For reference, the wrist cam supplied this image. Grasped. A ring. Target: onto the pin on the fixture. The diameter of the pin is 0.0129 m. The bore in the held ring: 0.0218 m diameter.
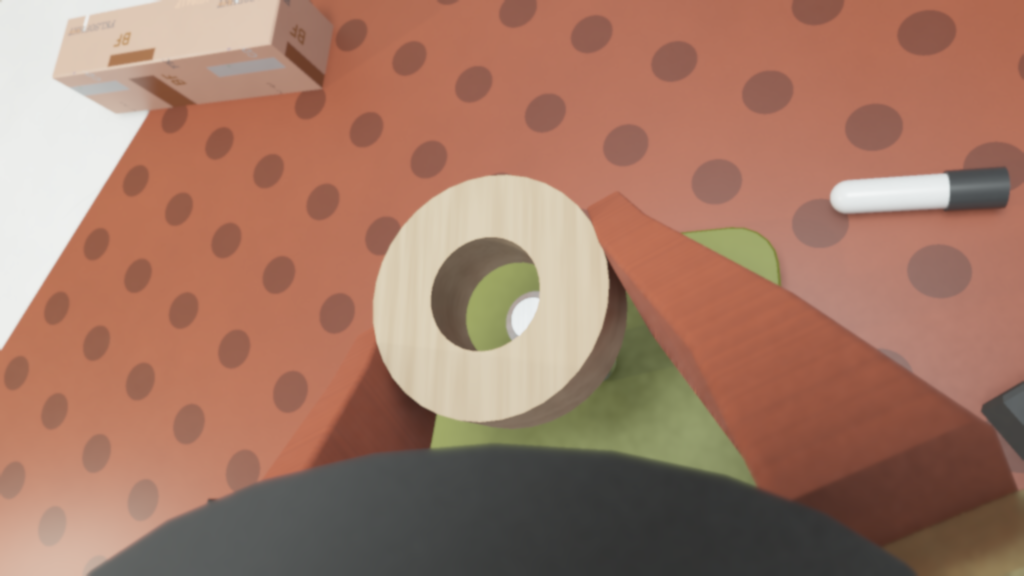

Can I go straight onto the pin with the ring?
Yes. It's lined up and straight, so push it straight on.
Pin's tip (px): (531, 318)
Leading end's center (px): (515, 313)
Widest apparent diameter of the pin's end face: 42 px
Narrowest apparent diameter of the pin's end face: 39 px
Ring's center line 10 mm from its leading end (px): (497, 301)
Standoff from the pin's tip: 5 mm
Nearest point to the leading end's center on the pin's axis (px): (523, 313)
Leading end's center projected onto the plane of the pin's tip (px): (522, 318)
